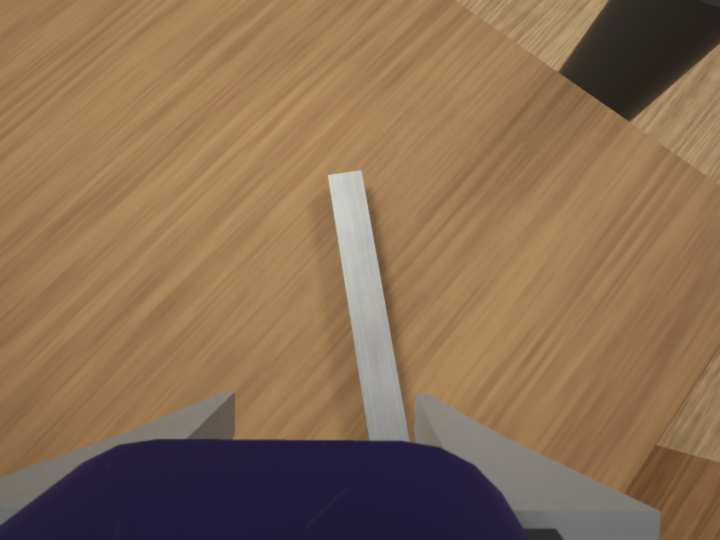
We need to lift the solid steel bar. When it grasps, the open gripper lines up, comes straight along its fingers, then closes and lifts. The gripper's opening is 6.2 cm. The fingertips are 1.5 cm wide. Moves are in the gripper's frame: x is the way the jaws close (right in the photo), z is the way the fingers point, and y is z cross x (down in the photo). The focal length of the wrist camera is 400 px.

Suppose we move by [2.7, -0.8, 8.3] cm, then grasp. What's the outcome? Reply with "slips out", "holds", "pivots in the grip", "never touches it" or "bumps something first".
holds

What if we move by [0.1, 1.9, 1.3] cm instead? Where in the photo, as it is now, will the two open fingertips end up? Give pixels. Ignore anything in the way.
[249, 450] and [412, 451]

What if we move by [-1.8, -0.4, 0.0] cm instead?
[183, 400] and [364, 401]

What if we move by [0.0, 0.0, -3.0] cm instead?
[201, 457] and [431, 459]

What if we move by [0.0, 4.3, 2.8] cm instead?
[255, 487] and [403, 488]
